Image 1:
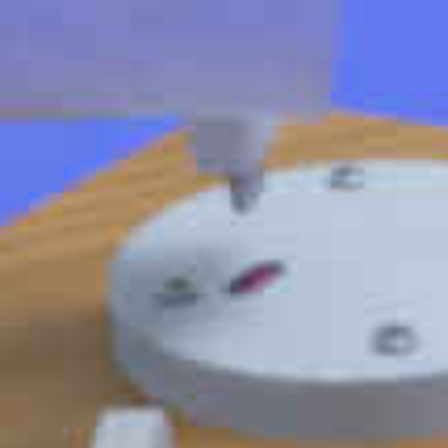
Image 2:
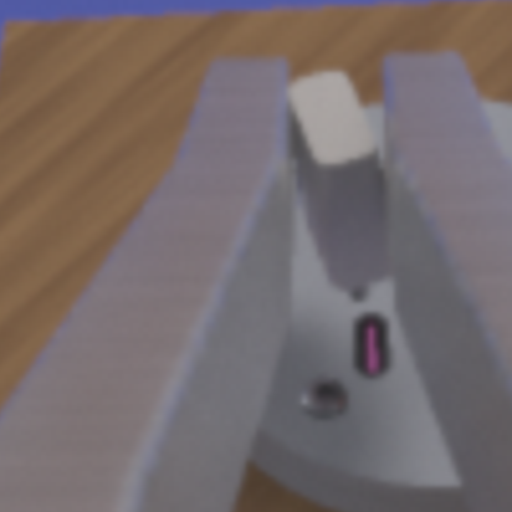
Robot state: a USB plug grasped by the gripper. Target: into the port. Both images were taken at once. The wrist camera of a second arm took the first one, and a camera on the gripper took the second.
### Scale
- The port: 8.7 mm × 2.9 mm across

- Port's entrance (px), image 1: [255, 278]
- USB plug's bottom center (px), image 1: [250, 199]
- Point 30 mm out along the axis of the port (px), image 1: [236, 45]
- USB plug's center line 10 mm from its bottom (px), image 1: [236, 125]
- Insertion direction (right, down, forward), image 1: [0.05, 0.92, 0.40]
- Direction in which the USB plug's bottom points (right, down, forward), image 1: [0.14, 0.88, 0.46]
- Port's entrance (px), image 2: [371, 344]
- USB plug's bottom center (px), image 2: [352, 275]
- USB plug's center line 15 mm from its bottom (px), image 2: [341, 196]
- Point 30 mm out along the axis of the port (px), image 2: [362, 165]
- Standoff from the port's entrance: 9.1 mm
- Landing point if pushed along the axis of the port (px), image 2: [355, 327]
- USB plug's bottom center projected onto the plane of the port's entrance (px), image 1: [255, 266]
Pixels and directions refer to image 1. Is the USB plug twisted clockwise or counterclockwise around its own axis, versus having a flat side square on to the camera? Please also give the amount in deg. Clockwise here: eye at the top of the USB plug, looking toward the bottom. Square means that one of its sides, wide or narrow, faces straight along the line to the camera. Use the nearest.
Can't tell exactly from this view: probably between 39.0° clockwise and 10.0° clockwise. I'd look again from closer, or from another side.
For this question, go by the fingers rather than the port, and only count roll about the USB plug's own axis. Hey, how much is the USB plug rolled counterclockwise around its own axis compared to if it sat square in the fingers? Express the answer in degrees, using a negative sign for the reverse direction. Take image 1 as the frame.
16.2
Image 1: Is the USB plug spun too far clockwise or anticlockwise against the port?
anticlockwise
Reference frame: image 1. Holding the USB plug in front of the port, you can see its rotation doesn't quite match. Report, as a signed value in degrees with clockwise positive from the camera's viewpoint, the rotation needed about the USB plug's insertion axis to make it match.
+15.9 degrees
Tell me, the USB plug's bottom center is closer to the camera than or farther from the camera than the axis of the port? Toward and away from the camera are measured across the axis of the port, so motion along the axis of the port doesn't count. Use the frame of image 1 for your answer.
Farther
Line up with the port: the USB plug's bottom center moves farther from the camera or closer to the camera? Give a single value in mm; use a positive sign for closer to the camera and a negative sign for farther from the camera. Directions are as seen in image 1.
3.4
